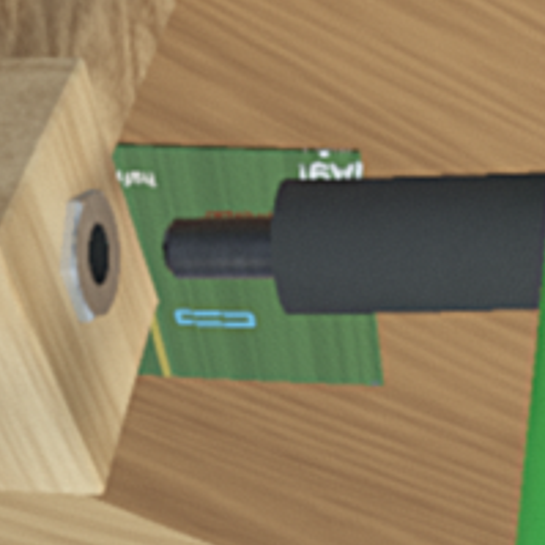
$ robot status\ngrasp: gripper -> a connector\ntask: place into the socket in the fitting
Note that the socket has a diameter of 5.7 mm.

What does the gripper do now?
It's lined up and straight, so guide it straight in.
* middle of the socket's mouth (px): (98, 254)
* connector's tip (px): (168, 248)
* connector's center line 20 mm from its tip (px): (388, 245)
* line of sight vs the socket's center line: 69°
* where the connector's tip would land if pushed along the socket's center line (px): (96, 248)
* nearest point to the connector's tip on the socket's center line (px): (170, 253)
